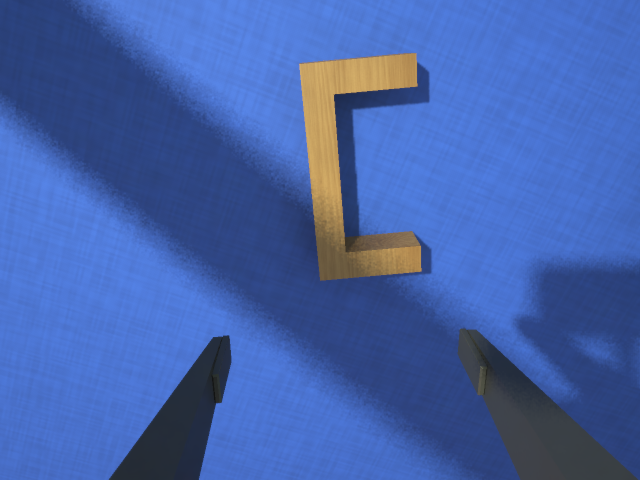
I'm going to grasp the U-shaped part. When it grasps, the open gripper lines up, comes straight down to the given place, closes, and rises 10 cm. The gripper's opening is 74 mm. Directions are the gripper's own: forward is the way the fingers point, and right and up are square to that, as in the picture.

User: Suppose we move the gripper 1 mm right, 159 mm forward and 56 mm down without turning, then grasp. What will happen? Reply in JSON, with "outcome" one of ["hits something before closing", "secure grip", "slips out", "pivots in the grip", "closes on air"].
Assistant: {"outcome": "closes on air"}

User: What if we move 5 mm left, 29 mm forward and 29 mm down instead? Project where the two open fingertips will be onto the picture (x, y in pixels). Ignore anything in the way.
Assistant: (233, 371) and (419, 366)
